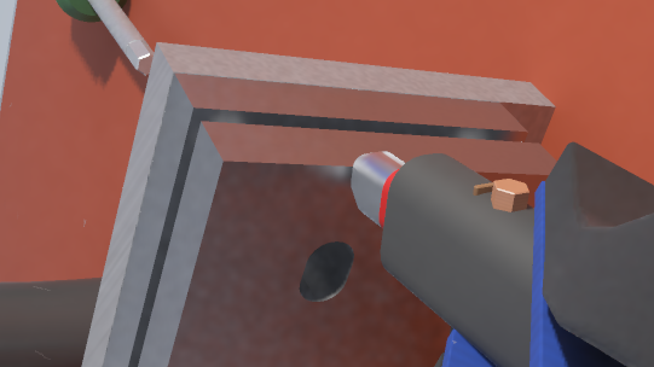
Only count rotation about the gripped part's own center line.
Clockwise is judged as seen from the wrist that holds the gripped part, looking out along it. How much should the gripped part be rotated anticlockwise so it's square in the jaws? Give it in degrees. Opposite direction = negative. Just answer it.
-18
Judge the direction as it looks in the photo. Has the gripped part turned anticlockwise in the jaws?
Yes
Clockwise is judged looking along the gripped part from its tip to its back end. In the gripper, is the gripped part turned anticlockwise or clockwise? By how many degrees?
Clockwise, 18°
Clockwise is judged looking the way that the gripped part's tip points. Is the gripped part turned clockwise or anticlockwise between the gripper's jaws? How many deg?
Anticlockwise, 18°
